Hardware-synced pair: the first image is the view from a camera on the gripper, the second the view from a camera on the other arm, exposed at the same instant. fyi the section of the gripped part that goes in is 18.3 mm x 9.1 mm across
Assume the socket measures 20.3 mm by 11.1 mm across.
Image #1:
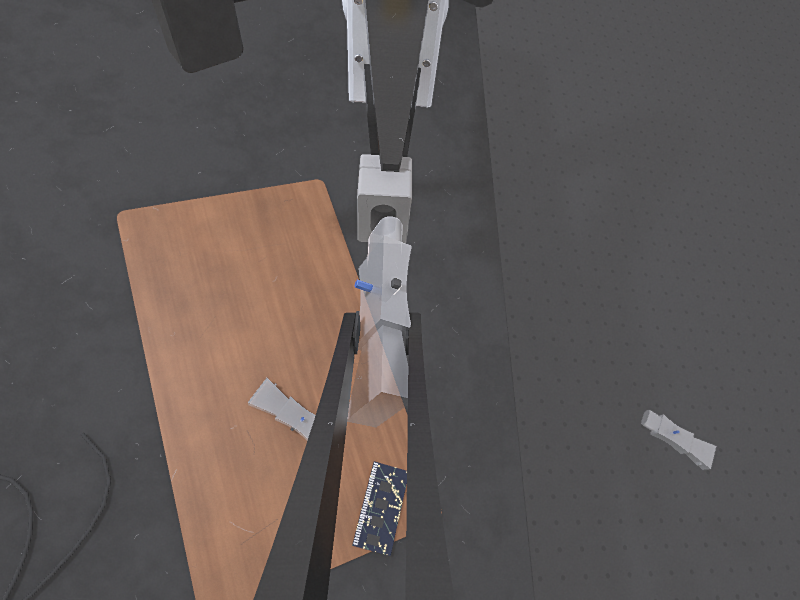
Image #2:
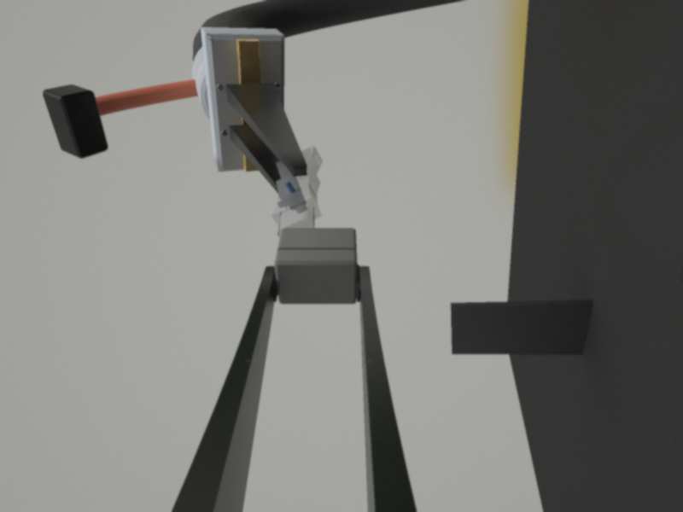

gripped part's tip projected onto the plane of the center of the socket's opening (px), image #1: [386, 202]

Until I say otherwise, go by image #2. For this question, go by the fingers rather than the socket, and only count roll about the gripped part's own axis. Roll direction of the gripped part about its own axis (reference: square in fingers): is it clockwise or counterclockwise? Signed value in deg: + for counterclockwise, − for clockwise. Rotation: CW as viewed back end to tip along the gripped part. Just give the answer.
-30
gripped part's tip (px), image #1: [385, 230]

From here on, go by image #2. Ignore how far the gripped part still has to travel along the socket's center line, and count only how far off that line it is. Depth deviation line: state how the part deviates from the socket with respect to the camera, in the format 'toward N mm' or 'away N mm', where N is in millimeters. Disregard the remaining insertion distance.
away 3 mm

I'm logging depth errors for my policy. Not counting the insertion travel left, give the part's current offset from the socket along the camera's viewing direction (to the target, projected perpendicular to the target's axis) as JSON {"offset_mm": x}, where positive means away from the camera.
{"offset_mm": 3}

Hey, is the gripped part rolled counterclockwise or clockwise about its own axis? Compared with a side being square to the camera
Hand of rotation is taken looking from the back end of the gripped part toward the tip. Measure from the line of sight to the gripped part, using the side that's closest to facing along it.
clockwise
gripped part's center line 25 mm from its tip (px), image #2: [297, 204]
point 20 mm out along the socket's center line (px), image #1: [381, 258]
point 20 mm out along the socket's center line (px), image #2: [321, 224]
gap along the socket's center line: 15 mm
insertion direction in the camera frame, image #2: [0.00, 0.60, -0.80]

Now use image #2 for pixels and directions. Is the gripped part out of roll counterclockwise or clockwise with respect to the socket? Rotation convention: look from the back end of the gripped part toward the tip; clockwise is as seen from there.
clockwise
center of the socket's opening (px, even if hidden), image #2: [319, 249]
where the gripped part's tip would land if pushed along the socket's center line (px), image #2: [292, 250]
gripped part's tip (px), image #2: [295, 231]
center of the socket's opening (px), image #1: [383, 220]
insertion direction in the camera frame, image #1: [0.01, -0.85, 0.52]
